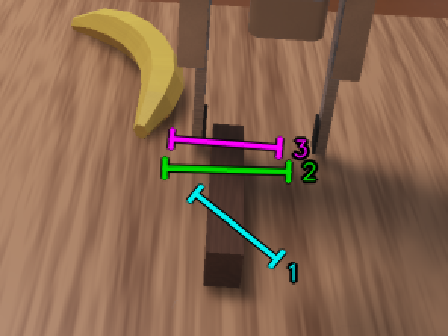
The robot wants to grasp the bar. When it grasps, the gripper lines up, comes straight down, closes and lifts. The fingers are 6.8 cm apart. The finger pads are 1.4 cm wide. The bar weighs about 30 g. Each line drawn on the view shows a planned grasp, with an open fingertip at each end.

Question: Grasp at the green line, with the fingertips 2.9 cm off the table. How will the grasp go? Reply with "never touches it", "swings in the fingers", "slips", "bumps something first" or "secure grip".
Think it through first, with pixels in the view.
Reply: Open fingertips: (165, 168) and (288, 171)
Way in: clear.
Between the pads: nothing. They close 0.7 cm short of it.
Answer: never touches it
